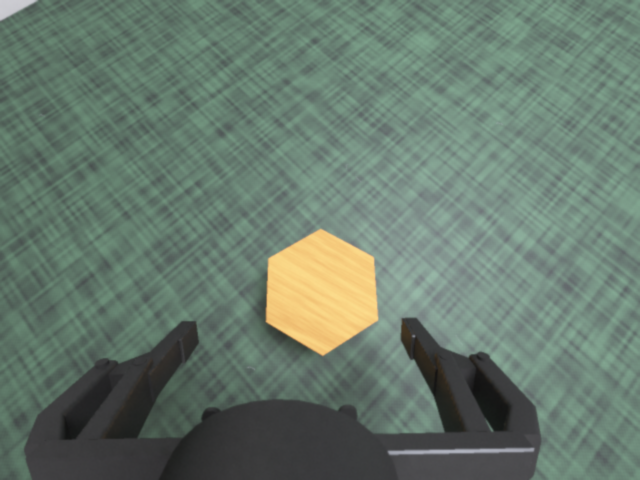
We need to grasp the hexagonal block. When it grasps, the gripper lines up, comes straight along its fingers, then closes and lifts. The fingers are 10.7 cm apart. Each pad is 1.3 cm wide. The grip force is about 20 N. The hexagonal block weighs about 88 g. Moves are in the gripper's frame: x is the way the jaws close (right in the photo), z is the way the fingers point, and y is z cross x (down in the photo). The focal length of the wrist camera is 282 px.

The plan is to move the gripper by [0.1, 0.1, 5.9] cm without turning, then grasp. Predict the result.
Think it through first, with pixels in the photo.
Open fingertips: [232, 288] and [378, 286]
Their height above the table: 1.0 cm
Way in: clear.
The fingers overlap it by 3.1 cm from their tips.
Width at the pads: 6.9 cm
Once gripped, the pads press on it head-on.
Weight: about 88 g
Center of mass: [321, 291]
The pads can hold that.
Answer: It's held firmly, and lifts cleanly.
